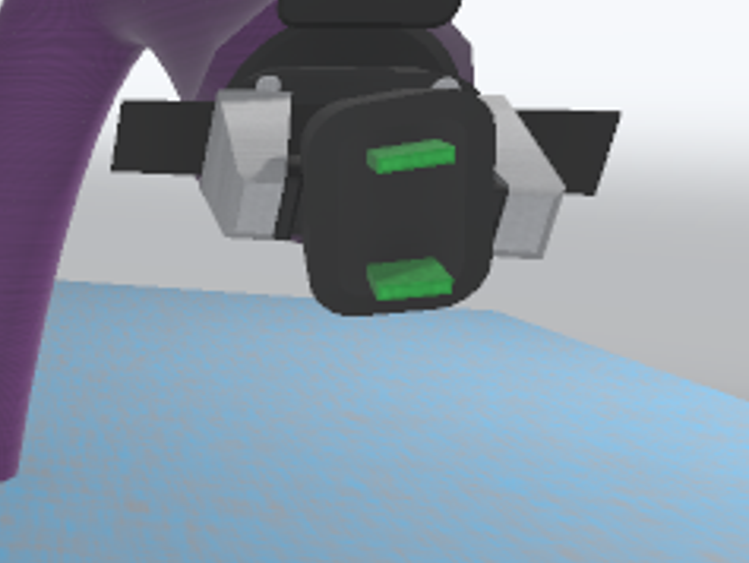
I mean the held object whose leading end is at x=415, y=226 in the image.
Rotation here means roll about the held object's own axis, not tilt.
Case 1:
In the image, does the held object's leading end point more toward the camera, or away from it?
toward
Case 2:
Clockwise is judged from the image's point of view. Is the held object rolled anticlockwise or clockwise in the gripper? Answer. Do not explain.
anticlockwise
